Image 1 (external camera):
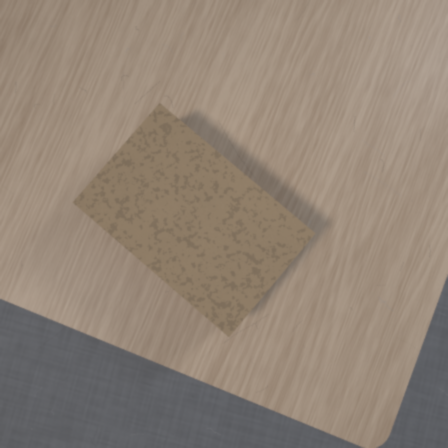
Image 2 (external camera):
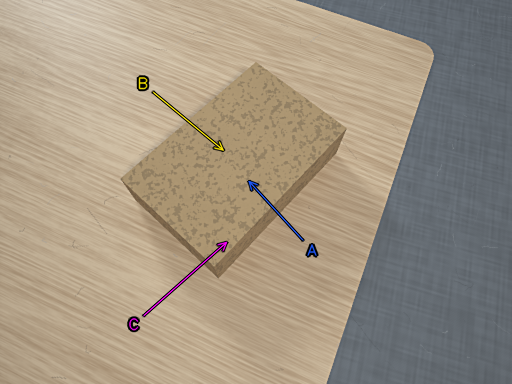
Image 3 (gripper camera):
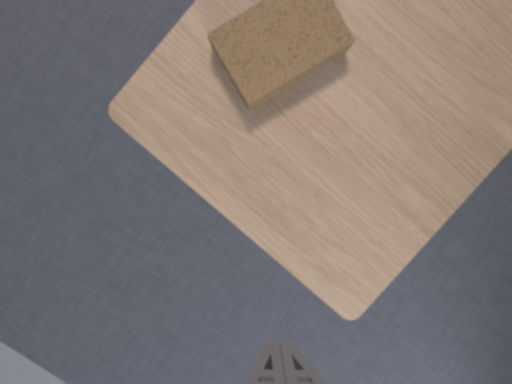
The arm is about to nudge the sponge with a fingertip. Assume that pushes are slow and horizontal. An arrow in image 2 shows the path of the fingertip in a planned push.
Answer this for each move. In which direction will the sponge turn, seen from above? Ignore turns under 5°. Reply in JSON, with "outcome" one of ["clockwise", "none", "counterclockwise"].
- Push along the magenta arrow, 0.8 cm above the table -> {"outcome": "counterclockwise"}
